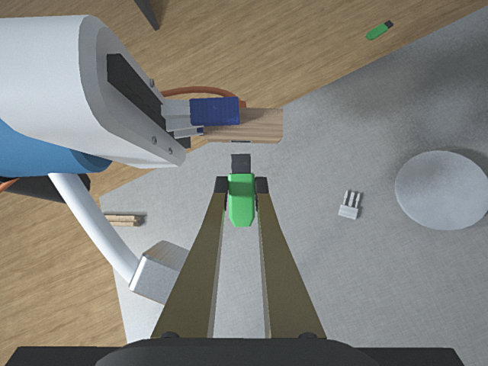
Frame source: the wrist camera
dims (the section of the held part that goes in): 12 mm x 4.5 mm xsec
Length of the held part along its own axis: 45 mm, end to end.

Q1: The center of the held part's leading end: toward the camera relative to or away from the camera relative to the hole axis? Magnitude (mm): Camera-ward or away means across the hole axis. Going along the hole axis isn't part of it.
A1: Hard to tell from this view: somewhere between 15.0 mm toward and 2.0 mm toward. A closer look or another angle would help.

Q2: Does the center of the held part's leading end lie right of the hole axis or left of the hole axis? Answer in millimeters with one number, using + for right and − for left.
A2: +0.1

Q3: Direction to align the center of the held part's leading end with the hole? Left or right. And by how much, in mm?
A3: left, 0.1 mm

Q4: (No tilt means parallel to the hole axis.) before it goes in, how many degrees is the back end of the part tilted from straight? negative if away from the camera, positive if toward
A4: -11°

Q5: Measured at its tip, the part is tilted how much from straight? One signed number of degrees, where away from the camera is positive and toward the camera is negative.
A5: -11°

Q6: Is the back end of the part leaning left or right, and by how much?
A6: Right, 3°

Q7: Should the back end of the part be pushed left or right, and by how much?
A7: Left, 3°

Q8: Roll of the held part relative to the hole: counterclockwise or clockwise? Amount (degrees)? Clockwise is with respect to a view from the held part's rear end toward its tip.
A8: 0°

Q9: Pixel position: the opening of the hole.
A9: (240, 141)

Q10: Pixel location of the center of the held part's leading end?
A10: (240, 153)

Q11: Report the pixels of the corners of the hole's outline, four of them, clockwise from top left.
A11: (231, 140), (250, 140), (250, 142), (231, 142)

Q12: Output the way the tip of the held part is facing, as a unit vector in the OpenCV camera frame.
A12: [-0.02, -0.99, -0.14]

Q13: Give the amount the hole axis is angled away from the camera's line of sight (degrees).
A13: 78°

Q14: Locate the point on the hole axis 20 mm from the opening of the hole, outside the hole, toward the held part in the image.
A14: (240, 172)

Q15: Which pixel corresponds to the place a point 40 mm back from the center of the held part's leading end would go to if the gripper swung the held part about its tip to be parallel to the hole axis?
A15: (239, 219)

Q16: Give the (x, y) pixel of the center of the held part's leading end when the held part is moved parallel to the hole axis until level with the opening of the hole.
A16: (241, 138)

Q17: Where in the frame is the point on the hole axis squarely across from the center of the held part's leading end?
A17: (240, 156)
